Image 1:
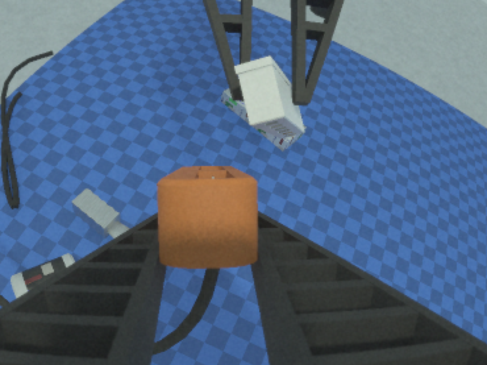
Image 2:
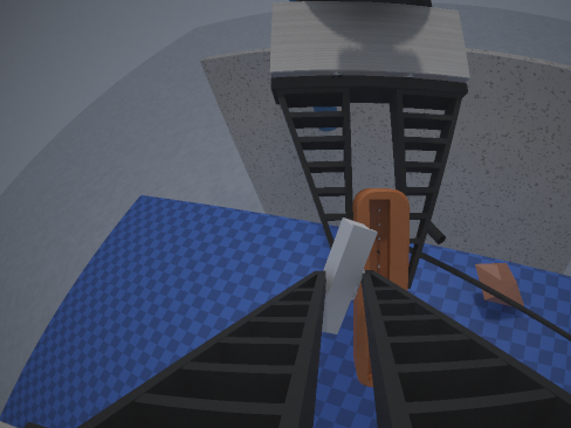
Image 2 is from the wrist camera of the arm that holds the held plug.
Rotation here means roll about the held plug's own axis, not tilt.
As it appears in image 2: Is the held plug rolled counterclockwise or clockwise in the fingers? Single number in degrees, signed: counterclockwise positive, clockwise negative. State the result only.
-22
